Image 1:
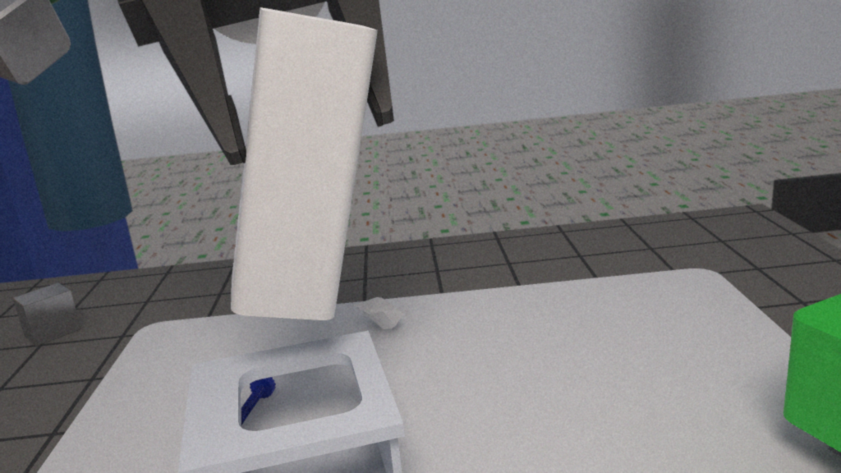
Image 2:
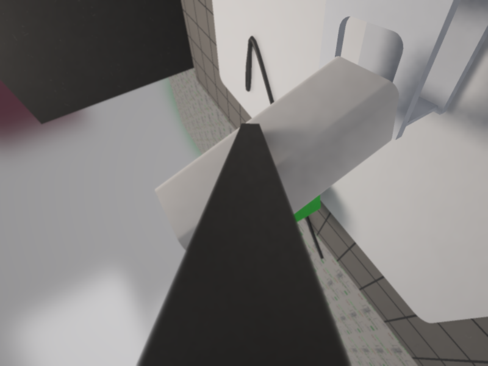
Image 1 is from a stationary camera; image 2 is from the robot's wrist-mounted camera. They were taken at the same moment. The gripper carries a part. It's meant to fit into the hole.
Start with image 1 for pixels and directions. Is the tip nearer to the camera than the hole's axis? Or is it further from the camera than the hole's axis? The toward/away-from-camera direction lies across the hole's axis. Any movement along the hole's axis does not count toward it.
further
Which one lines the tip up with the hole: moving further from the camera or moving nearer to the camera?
nearer
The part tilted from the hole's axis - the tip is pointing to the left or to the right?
left
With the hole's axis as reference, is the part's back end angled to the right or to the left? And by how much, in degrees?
right, 15.4°
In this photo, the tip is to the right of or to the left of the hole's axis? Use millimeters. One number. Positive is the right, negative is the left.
0
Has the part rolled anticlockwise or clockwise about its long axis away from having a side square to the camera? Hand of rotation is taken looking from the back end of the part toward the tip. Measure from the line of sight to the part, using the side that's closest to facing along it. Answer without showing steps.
anticlockwise
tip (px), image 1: [281, 297]
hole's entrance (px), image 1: [298, 388]
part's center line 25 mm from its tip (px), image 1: [289, 238]
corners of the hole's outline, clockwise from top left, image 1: [238, 371], [348, 349], [365, 408], [238, 435]
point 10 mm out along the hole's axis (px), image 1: [294, 365]
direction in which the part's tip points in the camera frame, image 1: [-0.17, 0.94, 0.29]
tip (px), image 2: [362, 100]
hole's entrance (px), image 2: [362, 64]
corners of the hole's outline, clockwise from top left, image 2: [341, 12], [408, 36], [382, 114], [330, 84]
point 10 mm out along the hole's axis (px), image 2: [349, 70]
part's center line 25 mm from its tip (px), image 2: [323, 129]
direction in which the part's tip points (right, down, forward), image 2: [0.80, -0.60, 0.04]
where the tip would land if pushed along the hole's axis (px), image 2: [400, 81]
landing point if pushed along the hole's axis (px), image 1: [291, 355]
